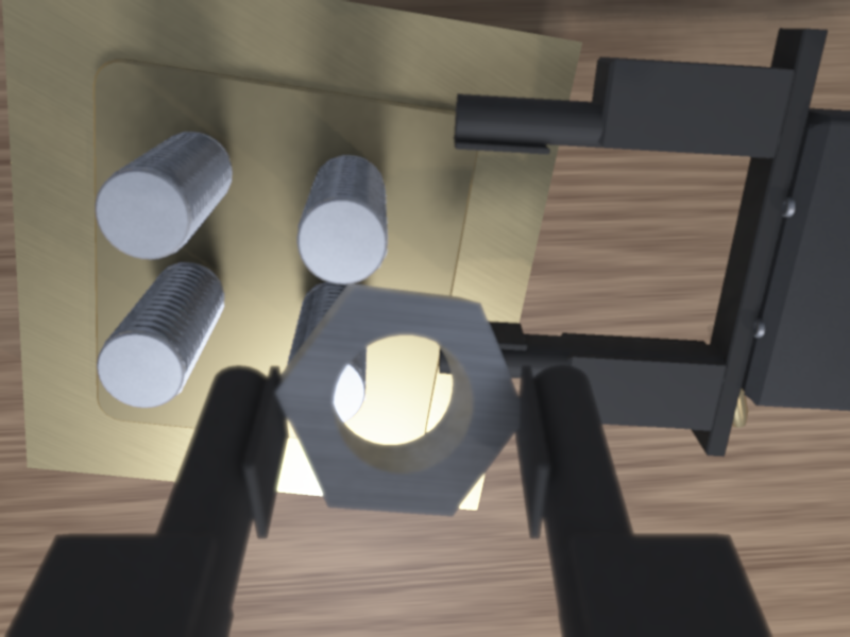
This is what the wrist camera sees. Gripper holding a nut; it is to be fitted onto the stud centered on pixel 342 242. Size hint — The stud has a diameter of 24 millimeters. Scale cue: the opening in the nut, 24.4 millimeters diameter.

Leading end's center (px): (392, 384)
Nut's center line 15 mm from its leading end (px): (401, 398)
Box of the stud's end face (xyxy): [299, 201, 384, 282]
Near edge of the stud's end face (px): (343, 201)
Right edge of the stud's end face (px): (384, 244)
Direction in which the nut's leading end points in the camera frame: [-0.15, -0.08, 0.99]
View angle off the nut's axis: 12 degrees
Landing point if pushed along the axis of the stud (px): (388, 295)
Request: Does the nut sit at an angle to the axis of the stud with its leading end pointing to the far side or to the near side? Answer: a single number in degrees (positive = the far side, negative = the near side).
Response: 18
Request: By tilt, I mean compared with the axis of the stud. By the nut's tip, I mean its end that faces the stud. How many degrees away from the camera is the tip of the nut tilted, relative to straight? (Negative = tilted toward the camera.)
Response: 18°
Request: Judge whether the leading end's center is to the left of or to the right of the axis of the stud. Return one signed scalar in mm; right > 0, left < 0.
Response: 13
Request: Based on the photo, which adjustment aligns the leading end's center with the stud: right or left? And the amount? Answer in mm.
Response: 13 mm left
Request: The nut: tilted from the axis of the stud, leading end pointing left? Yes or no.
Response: Yes
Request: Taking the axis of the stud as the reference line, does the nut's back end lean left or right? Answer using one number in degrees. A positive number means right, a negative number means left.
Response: 4
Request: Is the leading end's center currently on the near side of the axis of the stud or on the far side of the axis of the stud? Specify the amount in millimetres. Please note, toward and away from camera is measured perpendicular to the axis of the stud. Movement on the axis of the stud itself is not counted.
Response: 14 mm to the far side
